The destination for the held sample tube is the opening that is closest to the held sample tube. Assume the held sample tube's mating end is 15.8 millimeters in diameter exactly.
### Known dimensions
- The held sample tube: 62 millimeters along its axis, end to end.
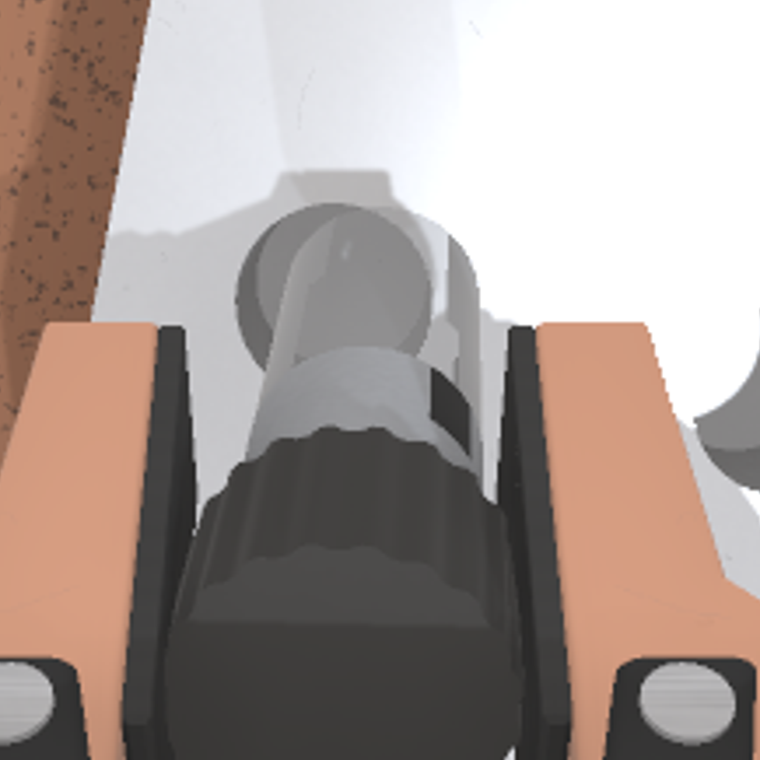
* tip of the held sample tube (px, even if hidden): (382, 295)
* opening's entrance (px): (333, 303)
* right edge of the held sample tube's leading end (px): (469, 296)
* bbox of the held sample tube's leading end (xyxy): [296, 212, 469, 375]
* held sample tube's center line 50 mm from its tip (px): (350, 594)
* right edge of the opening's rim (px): (432, 303)
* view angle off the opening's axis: 5°
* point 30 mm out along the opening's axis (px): (321, 335)
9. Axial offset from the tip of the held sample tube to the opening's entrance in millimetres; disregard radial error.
Can't tell exactly from nearly end-on: about 7 to 25 mm. A side view would help.
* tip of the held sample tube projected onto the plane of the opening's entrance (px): (383, 286)
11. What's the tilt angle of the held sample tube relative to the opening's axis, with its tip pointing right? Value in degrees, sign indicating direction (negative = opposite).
+2
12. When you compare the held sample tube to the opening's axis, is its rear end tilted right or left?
left
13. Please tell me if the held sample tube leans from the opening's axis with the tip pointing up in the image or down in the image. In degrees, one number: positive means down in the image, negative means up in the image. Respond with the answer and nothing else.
-16
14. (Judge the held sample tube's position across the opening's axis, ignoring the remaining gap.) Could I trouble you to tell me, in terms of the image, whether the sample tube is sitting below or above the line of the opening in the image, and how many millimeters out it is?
Above, 1 mm
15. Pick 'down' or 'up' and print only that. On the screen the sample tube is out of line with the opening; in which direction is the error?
up
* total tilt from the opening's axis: 16°
